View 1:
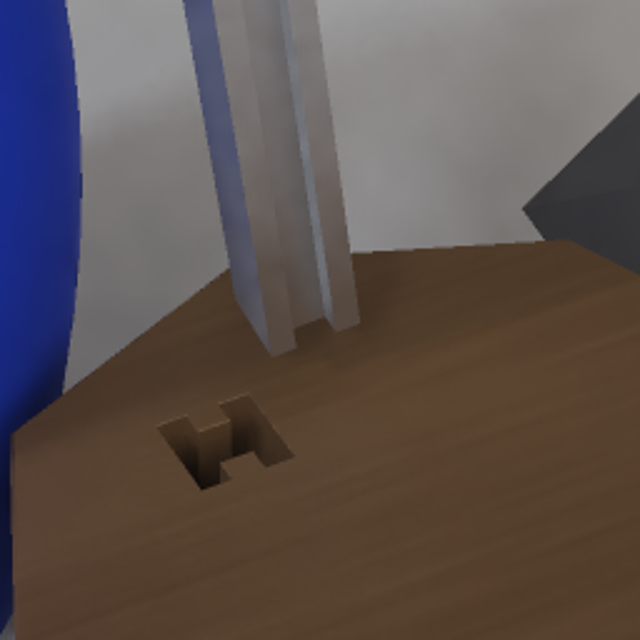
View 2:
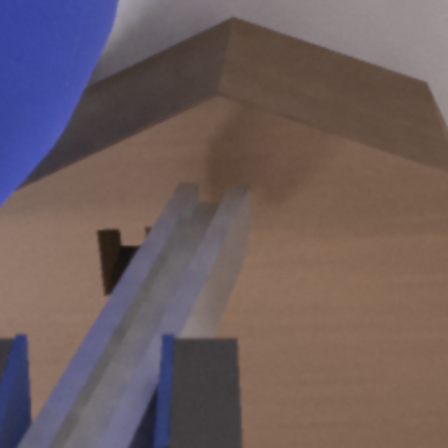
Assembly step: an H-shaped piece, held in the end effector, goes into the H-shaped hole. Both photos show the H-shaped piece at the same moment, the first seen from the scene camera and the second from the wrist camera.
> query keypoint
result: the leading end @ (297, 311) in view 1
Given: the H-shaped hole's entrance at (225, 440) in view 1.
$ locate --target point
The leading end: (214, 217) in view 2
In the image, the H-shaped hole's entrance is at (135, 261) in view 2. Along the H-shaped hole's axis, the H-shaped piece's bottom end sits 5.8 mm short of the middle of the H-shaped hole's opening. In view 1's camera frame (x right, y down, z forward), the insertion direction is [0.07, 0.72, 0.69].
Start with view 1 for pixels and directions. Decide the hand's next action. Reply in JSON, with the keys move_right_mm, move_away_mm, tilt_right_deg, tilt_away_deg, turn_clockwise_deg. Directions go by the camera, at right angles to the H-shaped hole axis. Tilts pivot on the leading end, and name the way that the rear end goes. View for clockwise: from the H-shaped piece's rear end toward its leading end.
{"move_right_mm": -7.6, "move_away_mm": -13.5, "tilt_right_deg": 6, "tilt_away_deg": 2, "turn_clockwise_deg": -4}
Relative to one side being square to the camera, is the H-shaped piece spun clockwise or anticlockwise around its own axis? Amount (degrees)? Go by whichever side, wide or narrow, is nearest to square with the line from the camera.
17 degrees anticlockwise
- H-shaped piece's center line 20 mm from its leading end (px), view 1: (274, 167)
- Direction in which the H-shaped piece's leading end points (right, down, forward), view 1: [0.18, 0.68, 0.71]
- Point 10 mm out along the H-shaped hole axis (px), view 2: (128, 288)
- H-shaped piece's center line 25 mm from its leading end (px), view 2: (179, 286)
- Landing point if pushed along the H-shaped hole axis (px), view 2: (216, 203)
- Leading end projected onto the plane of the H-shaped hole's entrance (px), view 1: (297, 351)
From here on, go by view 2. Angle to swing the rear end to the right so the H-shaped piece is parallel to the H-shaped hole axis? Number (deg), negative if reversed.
7
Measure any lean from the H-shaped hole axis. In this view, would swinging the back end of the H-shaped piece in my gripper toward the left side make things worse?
Yes
